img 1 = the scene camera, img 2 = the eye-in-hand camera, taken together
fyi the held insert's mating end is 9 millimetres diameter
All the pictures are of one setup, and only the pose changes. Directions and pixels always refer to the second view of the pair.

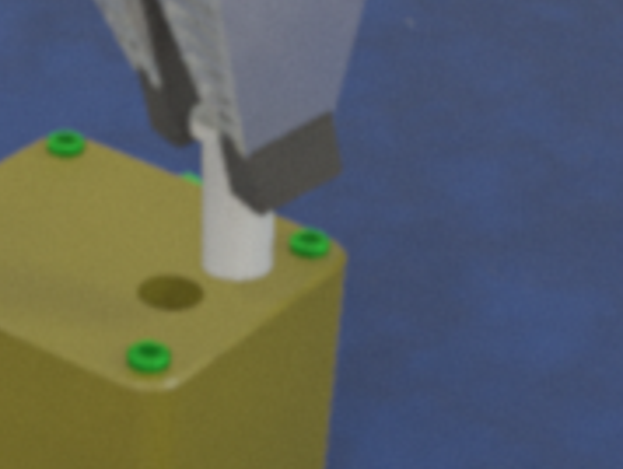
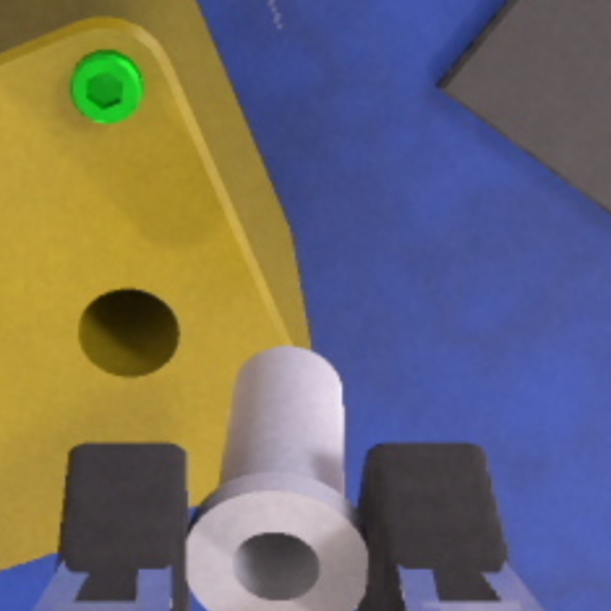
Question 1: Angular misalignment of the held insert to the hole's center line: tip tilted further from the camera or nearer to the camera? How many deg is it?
0°
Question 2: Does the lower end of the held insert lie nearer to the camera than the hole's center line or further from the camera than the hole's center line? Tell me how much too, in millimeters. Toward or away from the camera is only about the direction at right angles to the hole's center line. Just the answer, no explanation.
Nearer, 1.0 mm
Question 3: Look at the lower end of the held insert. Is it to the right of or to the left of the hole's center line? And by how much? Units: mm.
Right, 13.7 mm
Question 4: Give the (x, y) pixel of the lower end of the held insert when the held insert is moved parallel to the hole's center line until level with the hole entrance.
[278, 323]
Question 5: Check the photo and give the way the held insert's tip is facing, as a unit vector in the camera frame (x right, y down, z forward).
[0.10, -0.44, 0.89]

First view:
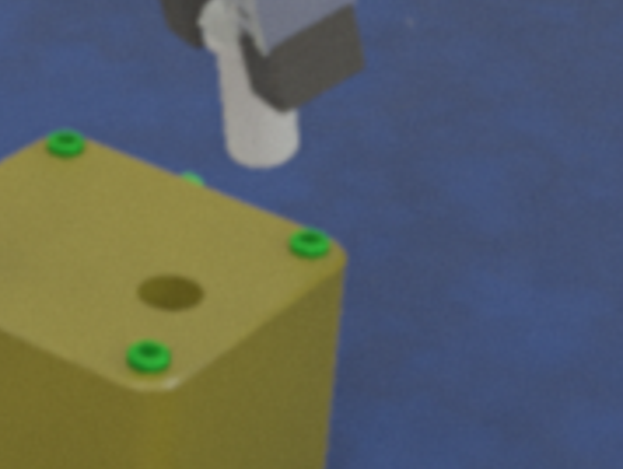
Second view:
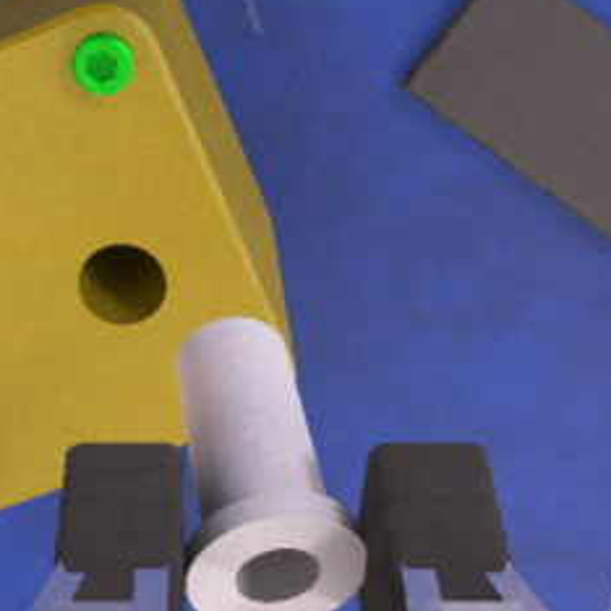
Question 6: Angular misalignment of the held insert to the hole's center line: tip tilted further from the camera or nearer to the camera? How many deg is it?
Nearer, 14°
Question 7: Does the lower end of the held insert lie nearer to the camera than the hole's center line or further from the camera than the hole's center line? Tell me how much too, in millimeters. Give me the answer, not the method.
Nearer, 6.4 mm
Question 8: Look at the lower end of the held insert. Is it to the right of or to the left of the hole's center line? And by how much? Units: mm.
Right, 10.2 mm
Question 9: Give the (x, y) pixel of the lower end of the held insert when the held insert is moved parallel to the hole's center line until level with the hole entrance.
[224, 234]
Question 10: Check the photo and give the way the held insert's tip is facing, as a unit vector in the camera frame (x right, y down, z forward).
[-0.13, -0.61, 0.78]

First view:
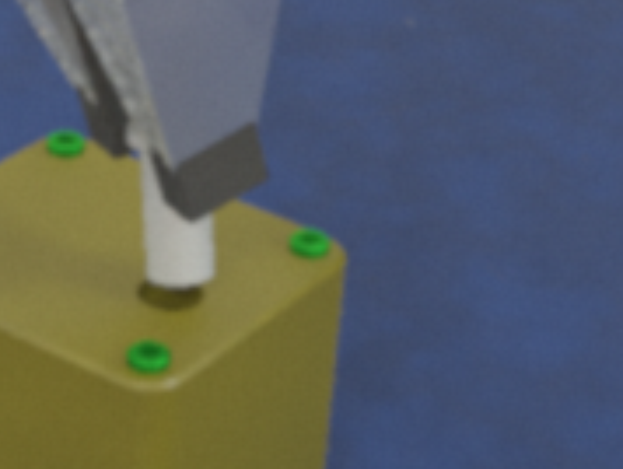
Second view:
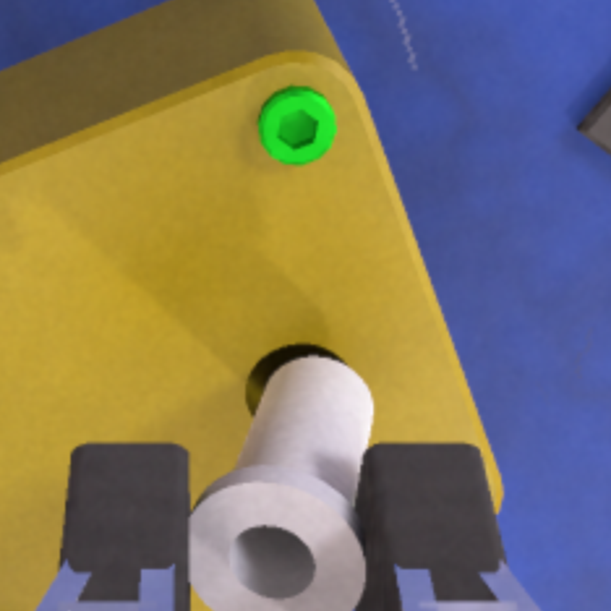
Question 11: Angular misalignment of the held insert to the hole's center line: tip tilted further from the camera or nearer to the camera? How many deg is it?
Further, 4°
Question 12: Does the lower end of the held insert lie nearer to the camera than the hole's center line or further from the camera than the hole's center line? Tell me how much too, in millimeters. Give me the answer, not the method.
Nearer, 0.5 mm
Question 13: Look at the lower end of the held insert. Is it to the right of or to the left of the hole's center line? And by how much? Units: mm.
Right, 1.3 mm
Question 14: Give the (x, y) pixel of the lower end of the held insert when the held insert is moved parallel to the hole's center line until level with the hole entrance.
[314, 385]
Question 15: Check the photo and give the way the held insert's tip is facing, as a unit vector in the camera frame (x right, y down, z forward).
[0.24, -0.37, 0.90]

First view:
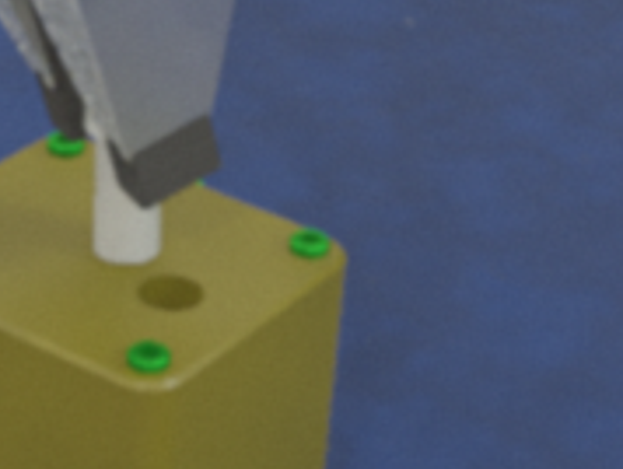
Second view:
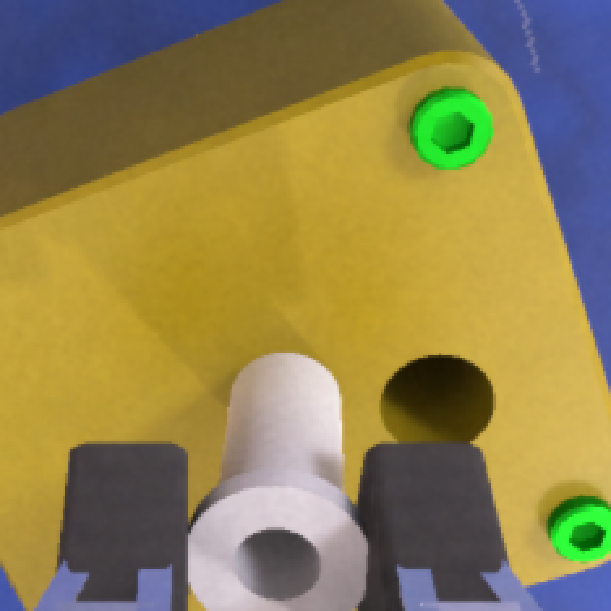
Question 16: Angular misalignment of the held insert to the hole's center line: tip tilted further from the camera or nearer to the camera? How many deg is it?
Further, 1°
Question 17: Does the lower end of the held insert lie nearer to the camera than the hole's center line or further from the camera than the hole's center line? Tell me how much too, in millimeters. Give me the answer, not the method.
Nearer, 2.8 mm
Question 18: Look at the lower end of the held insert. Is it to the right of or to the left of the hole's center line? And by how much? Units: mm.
Left, 12.1 mm
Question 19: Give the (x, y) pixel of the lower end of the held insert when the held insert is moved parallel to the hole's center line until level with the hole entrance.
[285, 398]
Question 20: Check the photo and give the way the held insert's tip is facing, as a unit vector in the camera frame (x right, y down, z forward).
[0.09, -0.40, 0.91]
